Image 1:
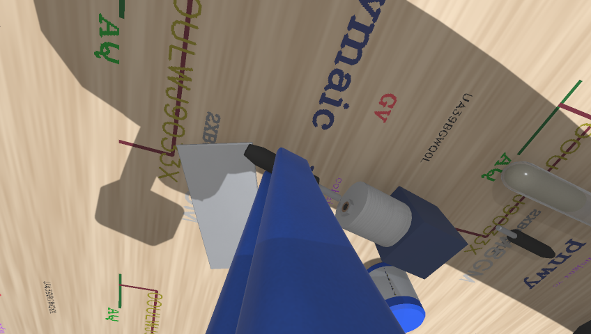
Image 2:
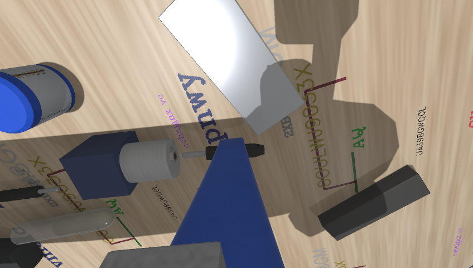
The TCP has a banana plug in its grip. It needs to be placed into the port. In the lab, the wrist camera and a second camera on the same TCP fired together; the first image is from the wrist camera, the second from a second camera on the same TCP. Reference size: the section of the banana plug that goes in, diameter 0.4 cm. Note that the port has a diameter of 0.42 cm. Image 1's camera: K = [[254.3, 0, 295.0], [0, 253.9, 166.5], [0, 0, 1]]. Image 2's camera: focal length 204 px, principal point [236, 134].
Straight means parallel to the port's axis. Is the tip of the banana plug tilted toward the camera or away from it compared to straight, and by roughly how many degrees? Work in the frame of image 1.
Away from the camera, 1.8°

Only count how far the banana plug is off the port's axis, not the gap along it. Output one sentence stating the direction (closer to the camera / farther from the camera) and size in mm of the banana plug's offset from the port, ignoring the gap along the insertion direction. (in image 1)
The banana plug is 2.0 mm farther from the camera.

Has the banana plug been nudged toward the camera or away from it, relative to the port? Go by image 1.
Away from it

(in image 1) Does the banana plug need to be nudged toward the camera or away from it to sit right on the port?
Toward it

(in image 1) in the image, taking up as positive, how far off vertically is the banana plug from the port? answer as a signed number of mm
+2.8 mm

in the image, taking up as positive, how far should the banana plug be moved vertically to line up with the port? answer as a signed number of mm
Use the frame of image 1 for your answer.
-2.8 mm

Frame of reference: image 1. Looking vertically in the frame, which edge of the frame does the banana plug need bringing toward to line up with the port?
The bottom edge

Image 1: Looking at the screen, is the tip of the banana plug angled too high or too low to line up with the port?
Too low

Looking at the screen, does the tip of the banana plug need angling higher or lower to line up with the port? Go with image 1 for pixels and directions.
Higher

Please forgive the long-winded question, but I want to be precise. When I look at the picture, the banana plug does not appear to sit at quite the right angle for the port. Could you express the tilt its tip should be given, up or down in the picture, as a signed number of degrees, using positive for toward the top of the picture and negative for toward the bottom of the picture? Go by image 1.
+1.9°
